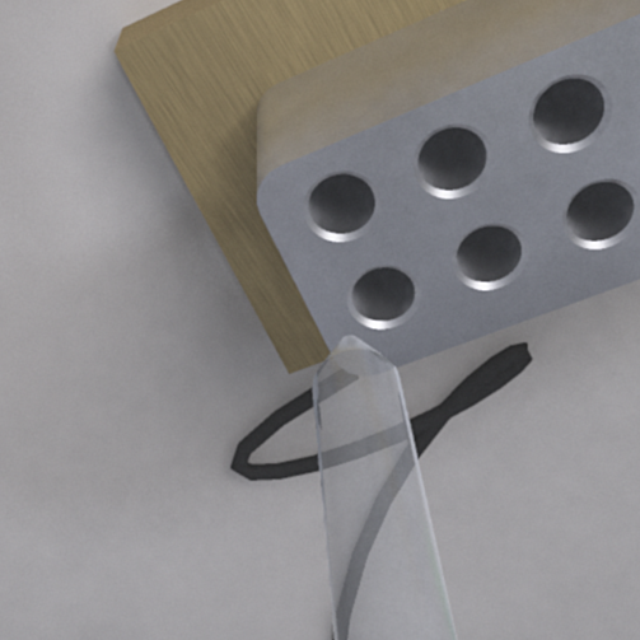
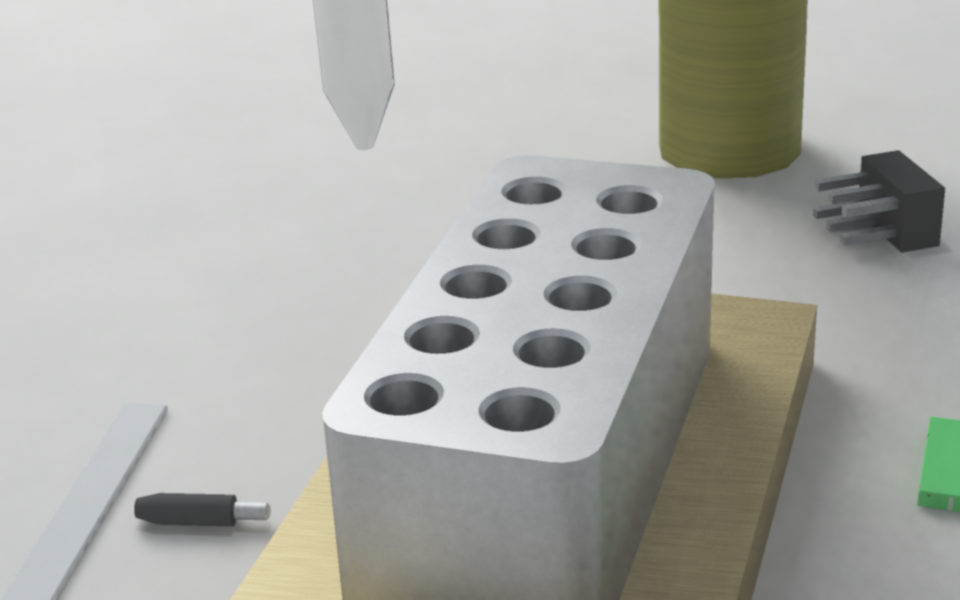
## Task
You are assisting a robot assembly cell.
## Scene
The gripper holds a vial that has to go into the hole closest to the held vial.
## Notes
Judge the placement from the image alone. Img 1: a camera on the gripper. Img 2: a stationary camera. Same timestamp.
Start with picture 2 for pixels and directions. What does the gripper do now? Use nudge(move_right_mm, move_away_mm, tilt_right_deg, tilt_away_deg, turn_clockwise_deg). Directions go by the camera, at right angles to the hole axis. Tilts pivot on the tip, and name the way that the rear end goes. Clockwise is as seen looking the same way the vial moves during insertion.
nudge(4.5, 0.2, 1, -1, 0)
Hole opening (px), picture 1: (342, 207)
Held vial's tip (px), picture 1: (349, 344)
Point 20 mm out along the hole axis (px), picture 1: (348, 244)
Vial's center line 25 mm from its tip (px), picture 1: (361, 419)
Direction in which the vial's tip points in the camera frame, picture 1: [0.00, -0.51, 0.86]
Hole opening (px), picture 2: (403, 393)
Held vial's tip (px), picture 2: (364, 146)
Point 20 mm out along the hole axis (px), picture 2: (398, 324)
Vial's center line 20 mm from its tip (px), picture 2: (356, 63)
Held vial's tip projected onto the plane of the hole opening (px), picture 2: (385, 395)
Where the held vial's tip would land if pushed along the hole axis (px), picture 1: (329, 196)
